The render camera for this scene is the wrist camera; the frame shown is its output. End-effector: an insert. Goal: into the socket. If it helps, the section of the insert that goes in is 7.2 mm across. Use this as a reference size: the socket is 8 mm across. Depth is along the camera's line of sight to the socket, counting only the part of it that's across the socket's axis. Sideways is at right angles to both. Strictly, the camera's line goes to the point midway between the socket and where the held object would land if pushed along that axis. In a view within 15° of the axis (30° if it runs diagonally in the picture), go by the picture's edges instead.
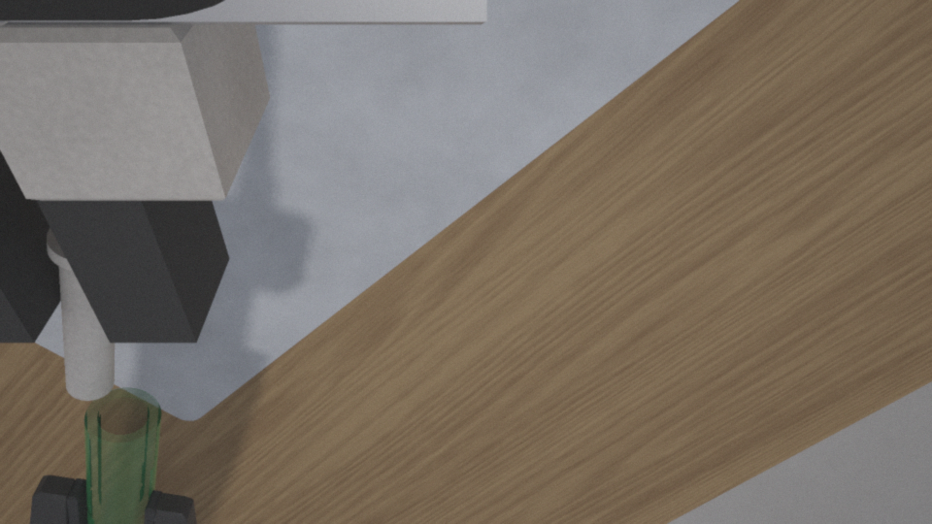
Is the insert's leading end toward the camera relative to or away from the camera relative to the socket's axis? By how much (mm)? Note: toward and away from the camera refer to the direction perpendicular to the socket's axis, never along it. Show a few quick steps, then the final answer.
Tip at (90, 382), socket at (123, 414)
Gap along the axis ≈ 2.5 mm
Pushed straight in, it lands at (90, 391)
Its miss has a component of 25.6 px away from the camera
Scale that way ≈ 4.84 px/mm
Offset = 25.6 / 4.84 = 5.3 mm
Final answer: 5.3 mm away
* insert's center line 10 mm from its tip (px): (89, 345)
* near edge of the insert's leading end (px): (90, 400)
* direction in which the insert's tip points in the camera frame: [-0.33, 0.72, 0.62]
